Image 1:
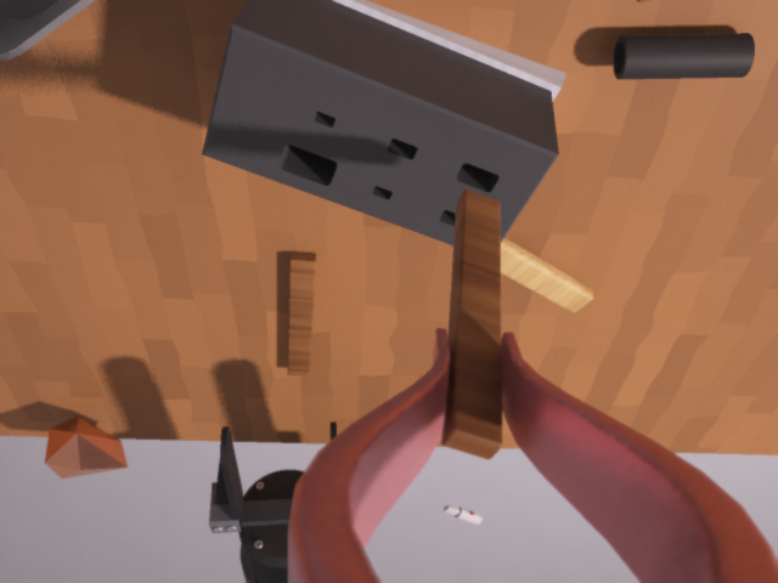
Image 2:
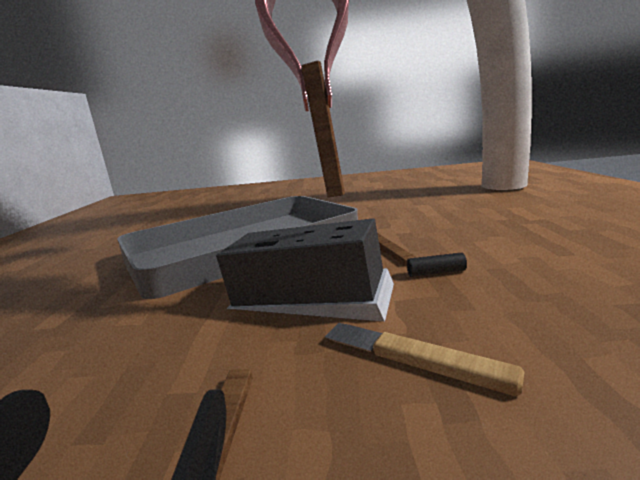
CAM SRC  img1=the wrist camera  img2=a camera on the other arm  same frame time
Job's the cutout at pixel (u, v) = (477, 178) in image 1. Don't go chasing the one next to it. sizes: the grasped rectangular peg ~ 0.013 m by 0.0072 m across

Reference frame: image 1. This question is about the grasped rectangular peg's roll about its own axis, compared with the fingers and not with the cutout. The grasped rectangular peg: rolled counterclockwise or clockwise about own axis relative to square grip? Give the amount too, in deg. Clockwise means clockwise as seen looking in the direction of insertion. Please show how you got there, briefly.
Across its tip, its midline runs from [461, 196] to [494, 208]
Square in the fingers, that would run from [460, 200] to [496, 204]
So it's rolled about 19° clockwise
Answer: 19 degrees clockwise
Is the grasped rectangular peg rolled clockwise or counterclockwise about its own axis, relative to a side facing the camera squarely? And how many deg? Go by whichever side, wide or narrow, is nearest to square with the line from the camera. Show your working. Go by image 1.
Across its tip, its midline runs from [461, 196] to [494, 208]
Square to the camera, that would run from [459, 202] to [496, 202]
So it's rolled about 24° clockwise
Answer: 24 degrees clockwise
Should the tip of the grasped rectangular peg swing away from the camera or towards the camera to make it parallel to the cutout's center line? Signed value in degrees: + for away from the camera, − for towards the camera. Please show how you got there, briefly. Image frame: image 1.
Tip at [478, 202]
50 mm back along its center line: [475, 311]
If it were straight, that would be at [475, 311]
The difference has a component of 0.0 px towards the camera
At about 2.55 px/mm, that's 0.0 / 2.55 = 0.0 mm
Its tail end leans asin(0.0 / 50) = 0° that way
Answer: 0
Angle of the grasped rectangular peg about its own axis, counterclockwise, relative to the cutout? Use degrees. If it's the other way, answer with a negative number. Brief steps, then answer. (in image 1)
Across its tip, its midline runs from [461, 196] to [494, 208]
Matched to the cutout, that would run from [461, 196] to [494, 208]
So it's rolled about 0°
Answer: 0
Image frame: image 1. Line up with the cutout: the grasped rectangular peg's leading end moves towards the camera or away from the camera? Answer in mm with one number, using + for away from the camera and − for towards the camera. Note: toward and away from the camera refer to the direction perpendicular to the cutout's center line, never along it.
7.3
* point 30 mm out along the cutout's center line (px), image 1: [476, 230]
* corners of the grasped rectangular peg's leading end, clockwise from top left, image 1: [465, 189], [498, 202], [490, 215], [457, 203]
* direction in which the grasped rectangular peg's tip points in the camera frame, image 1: [0.10, -0.69, 0.72]
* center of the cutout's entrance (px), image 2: [343, 228]
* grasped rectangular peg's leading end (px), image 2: [336, 195]
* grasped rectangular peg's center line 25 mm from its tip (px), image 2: [330, 163]
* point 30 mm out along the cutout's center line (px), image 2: [336, 190]
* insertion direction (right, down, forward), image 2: [0.20, 0.94, 0.29]
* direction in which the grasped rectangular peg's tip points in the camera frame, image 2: [0.20, 0.94, 0.29]
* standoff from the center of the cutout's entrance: 24.5 mm
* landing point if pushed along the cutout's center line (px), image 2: [342, 225]
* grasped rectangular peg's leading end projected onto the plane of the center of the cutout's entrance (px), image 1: [479, 160]
